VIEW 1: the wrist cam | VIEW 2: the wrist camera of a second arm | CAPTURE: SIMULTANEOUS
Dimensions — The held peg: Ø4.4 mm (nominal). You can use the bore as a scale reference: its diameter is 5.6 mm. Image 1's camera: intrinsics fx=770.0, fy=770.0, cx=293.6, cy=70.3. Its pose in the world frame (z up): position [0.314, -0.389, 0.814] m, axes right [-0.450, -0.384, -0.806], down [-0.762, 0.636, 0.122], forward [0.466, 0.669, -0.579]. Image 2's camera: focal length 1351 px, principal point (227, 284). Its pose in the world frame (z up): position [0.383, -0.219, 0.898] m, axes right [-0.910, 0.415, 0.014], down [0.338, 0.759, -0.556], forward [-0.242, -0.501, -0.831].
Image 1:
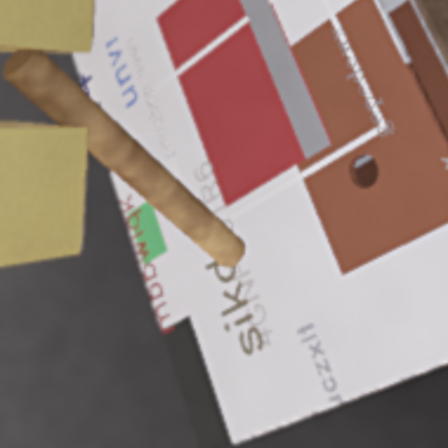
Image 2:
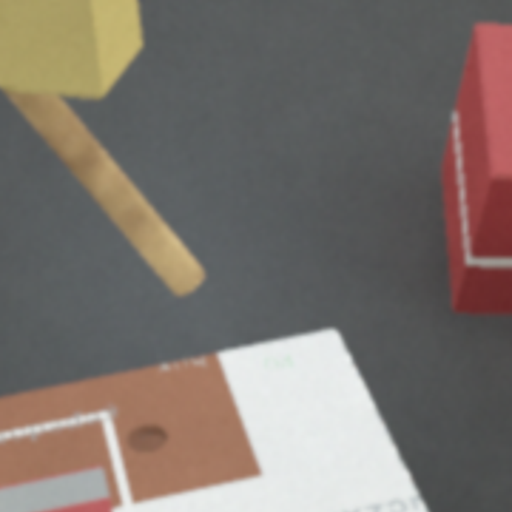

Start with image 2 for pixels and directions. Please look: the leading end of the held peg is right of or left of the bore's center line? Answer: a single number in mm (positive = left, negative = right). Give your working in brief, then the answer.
Tip at (191, 285), bore at (147, 438)
Gap along the axis ≈ 29.0 mm
Pushed straight in, it lands at (210, 461)
Its miss has a component of 60.3 px right
Scale that way ≈ 7.46 px/mm
Offset = 60.3 / 7.46 = 8.1 mm
Answer: -8.1
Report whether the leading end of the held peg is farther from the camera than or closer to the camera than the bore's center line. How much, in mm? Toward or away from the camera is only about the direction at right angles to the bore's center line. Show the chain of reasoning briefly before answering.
Image 2: tip at (191, 285), bore at (147, 438)
Image 1: tip at (233, 254), bore at (363, 171)
Let g be the gap along the axis, d the offset away from image 2's camera, and s the offset to the right in image 2
s ≈ 8.1 mm
In image 2 it looks 17.3 mm out along the axis: 0.74 g + 0.67 d - 0.02 s = 17.3
In image 1 it looks 18.4 mm out along the axis: 0.52 g - 0.83 d - 0.21 s = 18.4
Solving: g = 29.0 mm, d = -6.0 mm
Answer: 6.0 mm closer
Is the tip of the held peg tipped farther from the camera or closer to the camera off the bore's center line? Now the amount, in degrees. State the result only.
16° closer
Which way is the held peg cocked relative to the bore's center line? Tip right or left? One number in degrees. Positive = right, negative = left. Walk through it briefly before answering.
Tip at (191, 285)
20 mm back along its center line: (85, 158)
If it were straight, that would be at (176, 140)
The difference has a component of 92.3 px left
At about 8.86 px/mm, that's 92.3 / 8.86 = 10.4 mm
Its rear end leans asin(10.4 / 20) = 31° that way, so its tip points right
Answer: 31
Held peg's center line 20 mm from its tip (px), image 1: (145, 174)
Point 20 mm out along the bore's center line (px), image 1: (290, 178)
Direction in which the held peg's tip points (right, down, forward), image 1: [0.46, 0.62, 0.64]
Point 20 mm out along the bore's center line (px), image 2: (130, 322)
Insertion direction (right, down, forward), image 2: [0.07, 0.80, 0.59]
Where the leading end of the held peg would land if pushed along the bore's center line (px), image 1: (349, 230)
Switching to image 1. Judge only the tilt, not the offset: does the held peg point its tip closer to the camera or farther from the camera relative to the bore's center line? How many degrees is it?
9° farther
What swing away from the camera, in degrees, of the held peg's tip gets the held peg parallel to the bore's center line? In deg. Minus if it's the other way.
-9
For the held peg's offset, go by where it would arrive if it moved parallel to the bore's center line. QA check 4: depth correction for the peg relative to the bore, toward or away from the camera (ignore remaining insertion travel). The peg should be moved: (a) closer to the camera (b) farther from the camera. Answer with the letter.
a
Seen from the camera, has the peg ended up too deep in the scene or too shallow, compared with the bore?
Too deep
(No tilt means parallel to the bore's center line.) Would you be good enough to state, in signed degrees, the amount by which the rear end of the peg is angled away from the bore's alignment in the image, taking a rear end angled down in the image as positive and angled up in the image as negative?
-34°
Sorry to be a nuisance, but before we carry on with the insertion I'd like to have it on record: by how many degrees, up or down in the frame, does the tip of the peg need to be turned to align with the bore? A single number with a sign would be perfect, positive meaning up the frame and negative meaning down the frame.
+34°
